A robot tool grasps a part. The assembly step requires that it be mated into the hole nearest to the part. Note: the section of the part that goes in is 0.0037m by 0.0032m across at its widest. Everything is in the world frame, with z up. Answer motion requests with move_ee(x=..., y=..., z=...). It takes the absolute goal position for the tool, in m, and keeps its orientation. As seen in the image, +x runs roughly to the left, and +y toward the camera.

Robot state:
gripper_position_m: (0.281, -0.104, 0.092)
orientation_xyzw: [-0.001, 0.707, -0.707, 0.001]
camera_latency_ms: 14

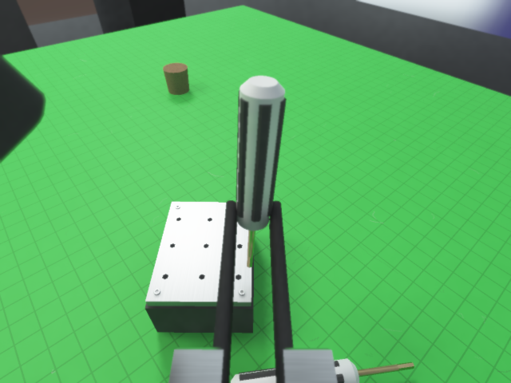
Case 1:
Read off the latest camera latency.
14 ms

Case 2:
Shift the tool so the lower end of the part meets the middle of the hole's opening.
move_ee(x=0.288, y=-0.104, z=0.080)

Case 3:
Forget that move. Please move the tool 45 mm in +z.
move_ee(x=0.281, y=-0.104, z=0.137)
